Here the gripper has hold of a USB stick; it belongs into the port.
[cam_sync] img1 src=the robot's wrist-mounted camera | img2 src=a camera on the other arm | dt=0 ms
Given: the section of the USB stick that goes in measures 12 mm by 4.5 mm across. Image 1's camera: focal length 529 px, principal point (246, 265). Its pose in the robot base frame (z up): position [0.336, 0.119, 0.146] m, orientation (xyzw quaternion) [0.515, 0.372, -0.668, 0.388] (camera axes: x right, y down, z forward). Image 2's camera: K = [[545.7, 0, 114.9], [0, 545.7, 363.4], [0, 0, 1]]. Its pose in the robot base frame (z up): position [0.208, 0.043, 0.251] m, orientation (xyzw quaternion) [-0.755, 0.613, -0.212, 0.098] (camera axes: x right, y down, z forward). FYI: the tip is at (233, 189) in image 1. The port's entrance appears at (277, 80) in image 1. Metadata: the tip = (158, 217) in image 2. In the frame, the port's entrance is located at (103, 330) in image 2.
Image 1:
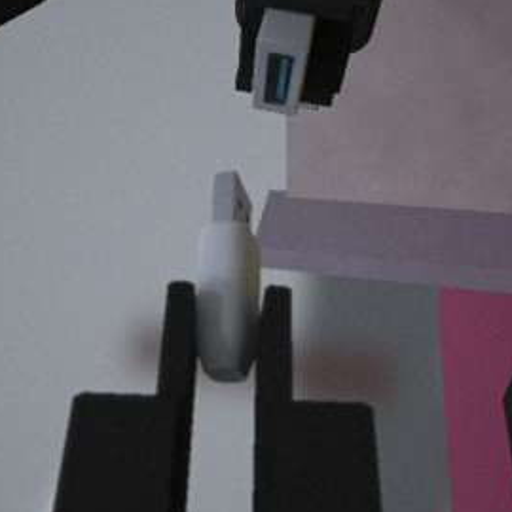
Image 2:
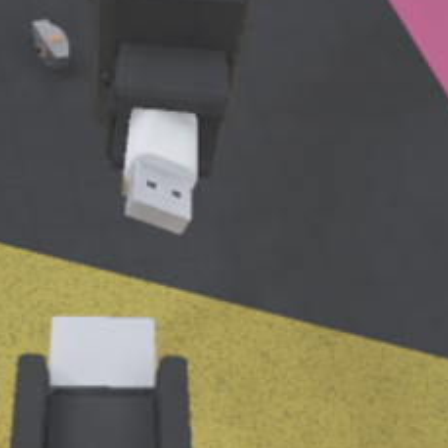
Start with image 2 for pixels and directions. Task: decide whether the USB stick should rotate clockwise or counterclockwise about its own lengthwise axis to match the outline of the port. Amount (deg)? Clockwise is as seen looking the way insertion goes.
18.7° clockwise
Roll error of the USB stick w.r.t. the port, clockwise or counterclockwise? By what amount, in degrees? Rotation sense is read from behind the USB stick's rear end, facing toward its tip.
18.7° counterclockwise
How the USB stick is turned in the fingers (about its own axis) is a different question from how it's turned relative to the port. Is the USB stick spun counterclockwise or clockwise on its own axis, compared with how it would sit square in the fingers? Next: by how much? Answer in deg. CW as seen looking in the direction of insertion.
18.3° counterclockwise
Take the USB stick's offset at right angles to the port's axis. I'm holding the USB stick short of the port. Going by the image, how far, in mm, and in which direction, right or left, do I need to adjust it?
10.4 mm, left
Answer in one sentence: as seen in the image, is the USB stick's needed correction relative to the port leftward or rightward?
Its needed correction is leftward.
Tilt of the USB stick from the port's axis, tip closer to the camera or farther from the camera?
Closer
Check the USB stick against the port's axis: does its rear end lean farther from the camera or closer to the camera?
Farther
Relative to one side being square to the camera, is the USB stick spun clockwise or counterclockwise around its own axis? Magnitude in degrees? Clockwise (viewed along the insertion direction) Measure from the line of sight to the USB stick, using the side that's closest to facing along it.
21.9° counterclockwise
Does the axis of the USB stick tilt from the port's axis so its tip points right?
No
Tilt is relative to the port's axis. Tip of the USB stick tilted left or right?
Left
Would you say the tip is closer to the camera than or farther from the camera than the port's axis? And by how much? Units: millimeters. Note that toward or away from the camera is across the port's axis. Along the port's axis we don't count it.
3.7 mm closer
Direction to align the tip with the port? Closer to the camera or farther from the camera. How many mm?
3.7 mm farther
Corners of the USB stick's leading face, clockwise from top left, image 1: (213, 172), (236, 169), (252, 203), (232, 206)
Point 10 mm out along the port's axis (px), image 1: (269, 112)
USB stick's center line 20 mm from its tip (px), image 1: (229, 277)
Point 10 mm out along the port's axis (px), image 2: (103, 283)
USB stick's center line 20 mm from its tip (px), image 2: (161, 154)
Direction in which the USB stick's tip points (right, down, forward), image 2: [-0.08, 0.82, -0.56]
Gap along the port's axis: 22.5 mm
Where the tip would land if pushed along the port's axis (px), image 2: (161, 319)
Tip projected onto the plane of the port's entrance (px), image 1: (253, 114)
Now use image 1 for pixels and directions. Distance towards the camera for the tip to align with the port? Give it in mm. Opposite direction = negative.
10.6
